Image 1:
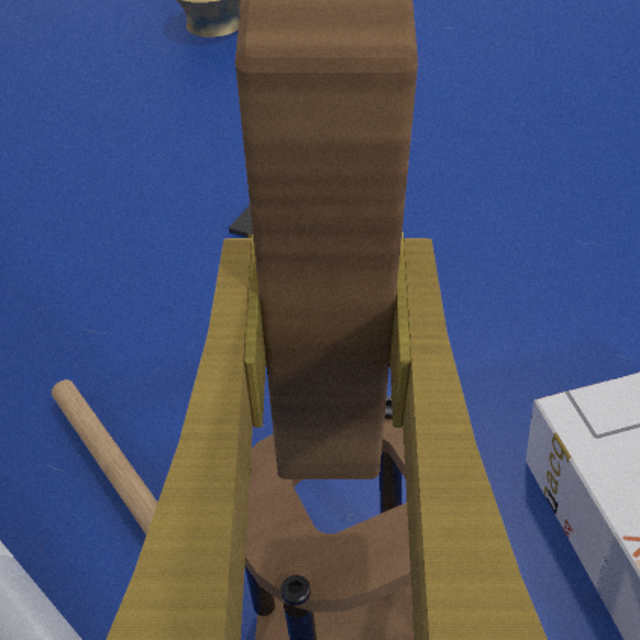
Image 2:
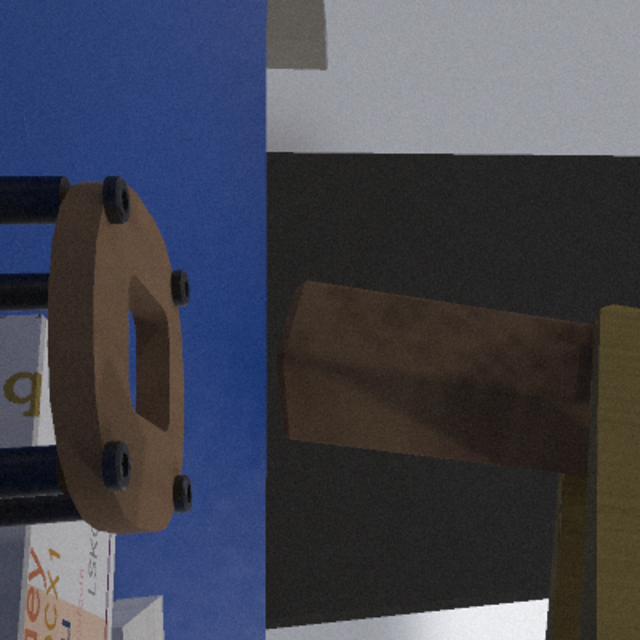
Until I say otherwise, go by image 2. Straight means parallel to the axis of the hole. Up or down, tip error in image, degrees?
Up 11°

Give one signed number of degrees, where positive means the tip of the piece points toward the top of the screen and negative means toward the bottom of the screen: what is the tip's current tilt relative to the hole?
11

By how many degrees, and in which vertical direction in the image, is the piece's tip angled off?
11° up

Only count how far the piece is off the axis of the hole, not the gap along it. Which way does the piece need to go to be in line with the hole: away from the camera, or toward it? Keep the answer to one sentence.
It needs to go away from the camera.

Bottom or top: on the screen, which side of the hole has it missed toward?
bottom

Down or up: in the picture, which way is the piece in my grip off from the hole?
down

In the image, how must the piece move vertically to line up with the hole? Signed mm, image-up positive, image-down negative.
+1 mm

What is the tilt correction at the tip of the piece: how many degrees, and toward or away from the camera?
5° toward the camera

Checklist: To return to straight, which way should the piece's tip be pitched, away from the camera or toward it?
The tip should be pitched 5° toward the camera.
